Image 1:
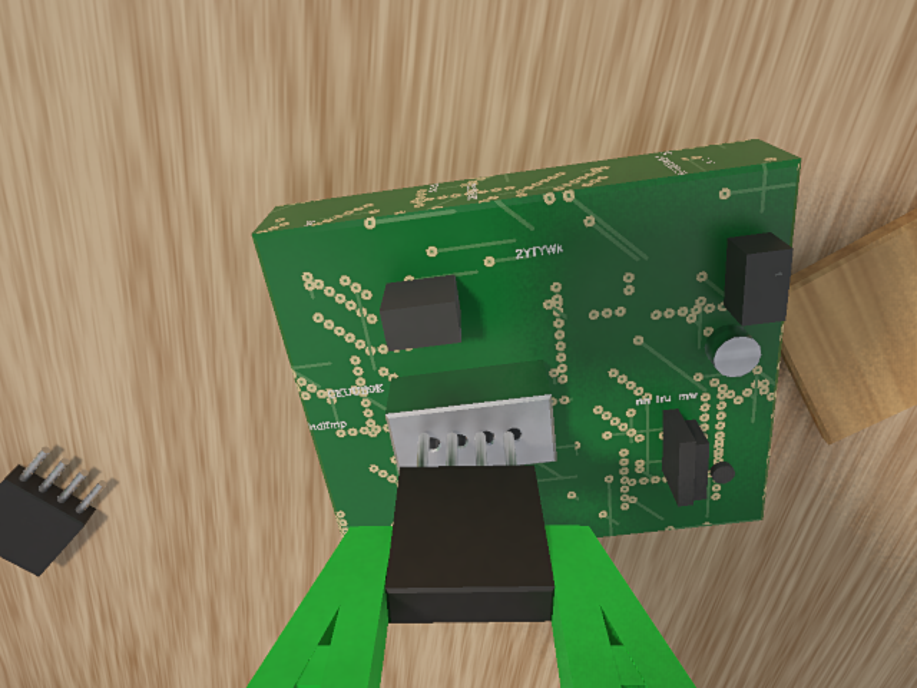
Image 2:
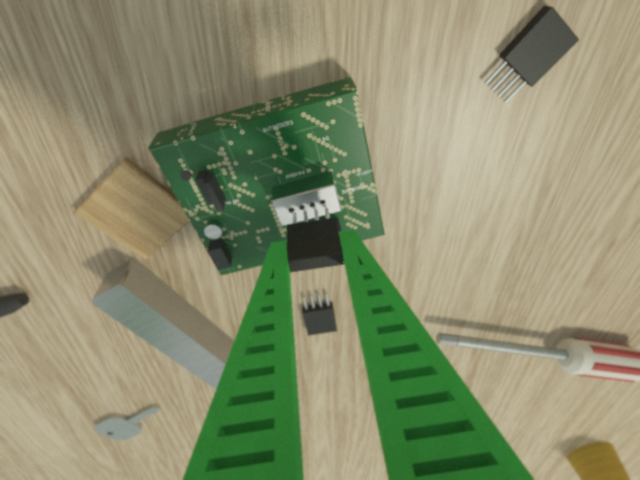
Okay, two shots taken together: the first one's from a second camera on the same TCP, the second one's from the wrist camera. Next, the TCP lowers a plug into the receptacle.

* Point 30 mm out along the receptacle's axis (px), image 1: (481, 647)
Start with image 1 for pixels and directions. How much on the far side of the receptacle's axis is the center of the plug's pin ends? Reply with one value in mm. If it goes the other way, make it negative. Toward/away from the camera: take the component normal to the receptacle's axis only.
-1.4
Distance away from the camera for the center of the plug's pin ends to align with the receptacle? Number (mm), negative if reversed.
1.4
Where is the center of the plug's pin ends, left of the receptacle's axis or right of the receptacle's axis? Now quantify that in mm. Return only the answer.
Left, 0.9 mm
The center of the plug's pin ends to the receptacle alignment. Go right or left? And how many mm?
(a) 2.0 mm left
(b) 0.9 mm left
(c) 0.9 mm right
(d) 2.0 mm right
c
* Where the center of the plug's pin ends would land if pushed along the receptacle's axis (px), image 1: (465, 431)
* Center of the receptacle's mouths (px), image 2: (307, 206)
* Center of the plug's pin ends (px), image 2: (310, 211)
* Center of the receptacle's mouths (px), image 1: (472, 440)
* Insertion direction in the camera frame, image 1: [0.00, -0.47, 0.88]
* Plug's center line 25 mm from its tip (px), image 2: (315, 261)
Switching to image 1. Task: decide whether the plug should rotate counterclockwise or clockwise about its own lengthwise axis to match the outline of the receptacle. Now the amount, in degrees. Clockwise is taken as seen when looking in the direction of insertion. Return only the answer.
Counterclockwise, 7°
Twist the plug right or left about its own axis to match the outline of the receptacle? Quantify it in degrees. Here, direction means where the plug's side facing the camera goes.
Left, 7°
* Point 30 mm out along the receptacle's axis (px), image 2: (312, 267)
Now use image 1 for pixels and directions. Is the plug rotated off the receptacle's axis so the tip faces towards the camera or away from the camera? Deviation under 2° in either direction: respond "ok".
ok
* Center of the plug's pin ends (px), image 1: (466, 436)
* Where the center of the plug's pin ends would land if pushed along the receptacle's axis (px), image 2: (310, 209)
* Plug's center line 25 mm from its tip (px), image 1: (470, 600)
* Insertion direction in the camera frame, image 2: [-0.08, -0.61, 0.79]
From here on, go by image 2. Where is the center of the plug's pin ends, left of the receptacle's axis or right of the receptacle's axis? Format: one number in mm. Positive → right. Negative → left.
1.0
